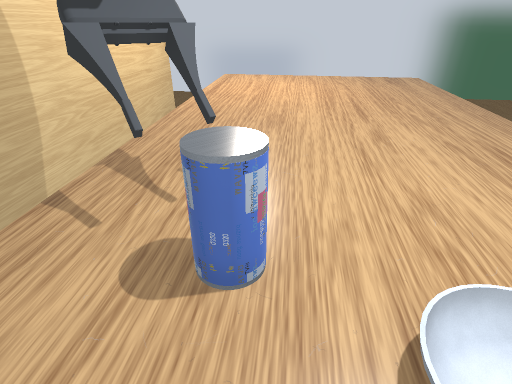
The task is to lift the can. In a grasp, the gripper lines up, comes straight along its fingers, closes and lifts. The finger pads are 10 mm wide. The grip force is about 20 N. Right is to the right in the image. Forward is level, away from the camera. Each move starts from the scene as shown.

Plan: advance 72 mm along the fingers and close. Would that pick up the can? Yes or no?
No

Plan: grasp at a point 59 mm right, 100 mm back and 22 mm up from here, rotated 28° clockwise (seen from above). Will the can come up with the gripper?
No

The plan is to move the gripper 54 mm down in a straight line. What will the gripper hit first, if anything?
Nothing
